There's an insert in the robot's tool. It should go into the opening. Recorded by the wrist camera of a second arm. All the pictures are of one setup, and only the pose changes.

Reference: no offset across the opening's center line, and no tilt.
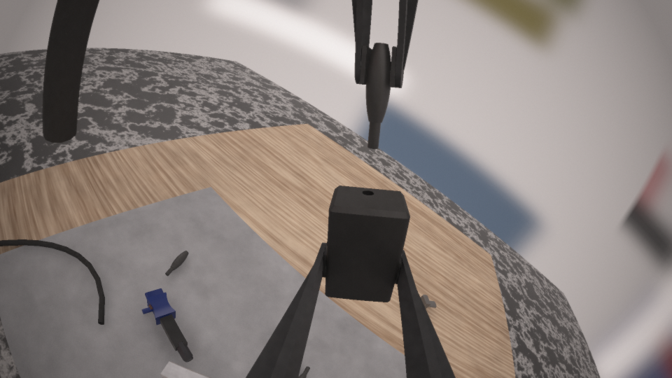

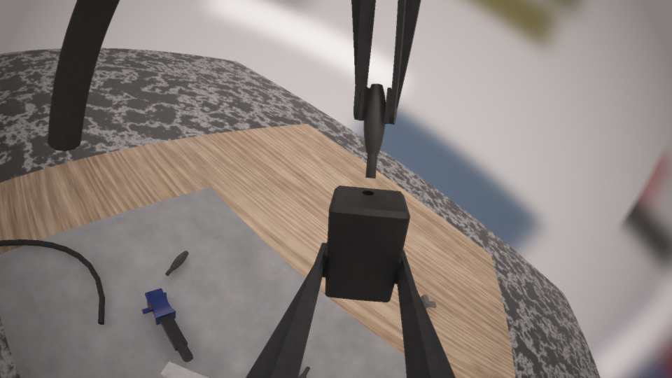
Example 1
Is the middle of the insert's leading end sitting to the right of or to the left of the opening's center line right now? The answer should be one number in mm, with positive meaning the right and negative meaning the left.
+0.4

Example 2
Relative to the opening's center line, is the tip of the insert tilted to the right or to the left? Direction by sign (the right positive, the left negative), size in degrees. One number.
+1.5
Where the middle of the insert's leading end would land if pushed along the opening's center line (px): (369, 190)
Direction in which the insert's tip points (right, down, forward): [-0.08, 0.99, 0.07]
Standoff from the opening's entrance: 6.1 mm

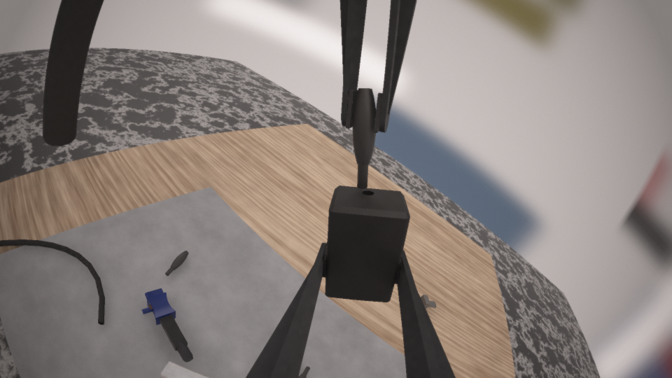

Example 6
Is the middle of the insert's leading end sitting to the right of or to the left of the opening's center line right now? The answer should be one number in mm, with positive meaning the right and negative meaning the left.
-3.0

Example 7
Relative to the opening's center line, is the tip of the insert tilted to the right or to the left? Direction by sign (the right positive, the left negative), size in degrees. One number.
+3.1
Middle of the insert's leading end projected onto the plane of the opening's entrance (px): (361, 191)
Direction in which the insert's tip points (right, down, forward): [0.00, 0.93, 0.38]
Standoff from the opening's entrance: 2.0 mm

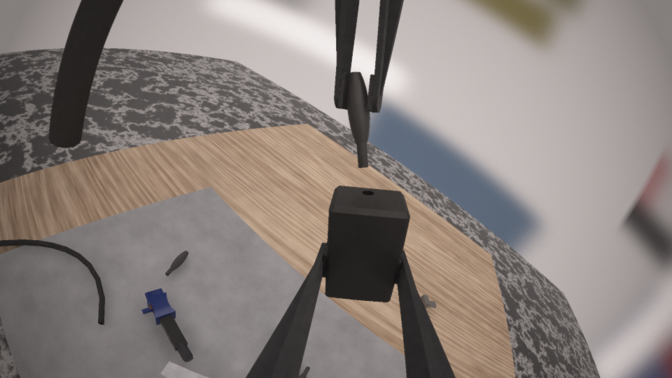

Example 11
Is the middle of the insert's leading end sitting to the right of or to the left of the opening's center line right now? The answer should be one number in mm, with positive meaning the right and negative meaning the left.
-3.4

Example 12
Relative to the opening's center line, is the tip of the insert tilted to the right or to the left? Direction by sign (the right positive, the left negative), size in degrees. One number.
+10.0
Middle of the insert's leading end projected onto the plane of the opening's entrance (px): (361, 188)
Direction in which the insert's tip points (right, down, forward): [0.08, 0.99, 0.13]
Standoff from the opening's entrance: 10.7 mm

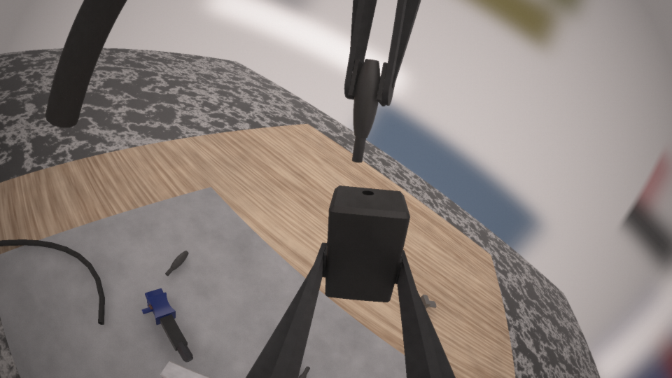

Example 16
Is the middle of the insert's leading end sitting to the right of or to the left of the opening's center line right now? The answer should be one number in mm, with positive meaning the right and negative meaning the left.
-6.4

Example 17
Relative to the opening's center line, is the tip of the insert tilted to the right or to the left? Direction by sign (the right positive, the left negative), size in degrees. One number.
-3.9
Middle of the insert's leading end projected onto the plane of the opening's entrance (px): (354, 190)
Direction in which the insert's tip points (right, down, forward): [-0.12, 0.90, 0.41]
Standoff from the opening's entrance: 14.4 mm
